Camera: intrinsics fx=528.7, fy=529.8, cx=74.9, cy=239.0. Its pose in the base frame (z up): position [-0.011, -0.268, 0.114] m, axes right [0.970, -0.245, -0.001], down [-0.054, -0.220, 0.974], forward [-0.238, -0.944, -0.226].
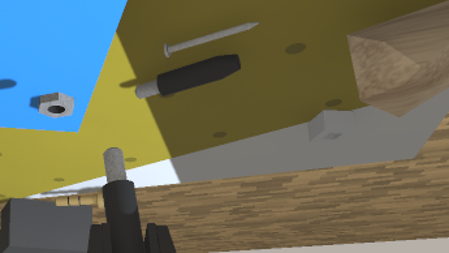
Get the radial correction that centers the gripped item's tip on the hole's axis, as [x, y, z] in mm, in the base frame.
[-21.6, -17.5, 0.0]
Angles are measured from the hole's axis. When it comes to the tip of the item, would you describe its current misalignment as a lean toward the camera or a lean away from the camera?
Away
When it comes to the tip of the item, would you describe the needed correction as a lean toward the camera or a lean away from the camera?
Toward
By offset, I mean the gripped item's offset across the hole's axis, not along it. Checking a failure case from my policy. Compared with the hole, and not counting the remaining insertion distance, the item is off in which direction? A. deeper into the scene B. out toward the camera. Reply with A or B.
B
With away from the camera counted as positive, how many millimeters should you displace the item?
22.0 mm
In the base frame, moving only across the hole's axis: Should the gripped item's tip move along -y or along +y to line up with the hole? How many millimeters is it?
-y, 17.5 mm
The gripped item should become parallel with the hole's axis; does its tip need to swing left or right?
Right
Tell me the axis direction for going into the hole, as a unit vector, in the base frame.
[0.00, 0.00, -1.00]
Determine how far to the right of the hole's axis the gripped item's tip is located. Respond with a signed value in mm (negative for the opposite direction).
16.9
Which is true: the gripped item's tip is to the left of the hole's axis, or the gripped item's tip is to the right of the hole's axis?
Right
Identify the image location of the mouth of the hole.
(56, 109)
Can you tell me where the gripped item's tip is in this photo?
(112, 150)
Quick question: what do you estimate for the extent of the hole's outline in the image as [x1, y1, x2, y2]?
[47, 105, 65, 113]
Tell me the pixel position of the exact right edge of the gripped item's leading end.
(119, 149)
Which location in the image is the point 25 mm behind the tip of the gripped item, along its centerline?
(125, 235)
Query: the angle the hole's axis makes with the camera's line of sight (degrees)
63°
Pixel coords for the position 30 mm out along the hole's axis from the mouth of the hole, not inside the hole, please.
(55, 196)
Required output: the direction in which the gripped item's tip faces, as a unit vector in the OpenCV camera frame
[-0.12, -0.95, 0.30]
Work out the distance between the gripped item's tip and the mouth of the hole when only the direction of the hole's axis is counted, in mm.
23.7 mm
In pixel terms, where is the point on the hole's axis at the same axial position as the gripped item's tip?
(55, 177)
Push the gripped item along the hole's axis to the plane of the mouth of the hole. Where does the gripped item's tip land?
(111, 73)
